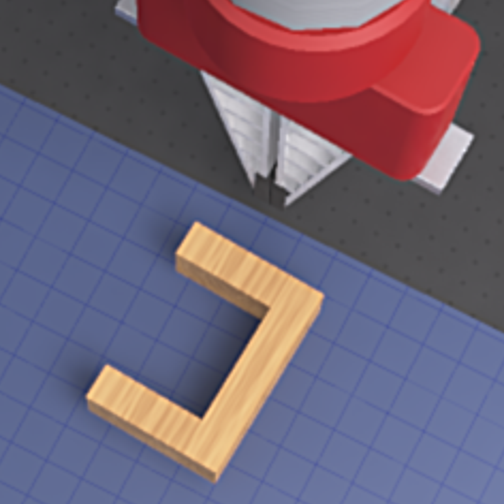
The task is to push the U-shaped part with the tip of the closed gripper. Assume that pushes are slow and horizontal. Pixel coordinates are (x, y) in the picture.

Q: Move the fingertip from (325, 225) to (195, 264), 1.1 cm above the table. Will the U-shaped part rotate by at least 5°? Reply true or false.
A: true
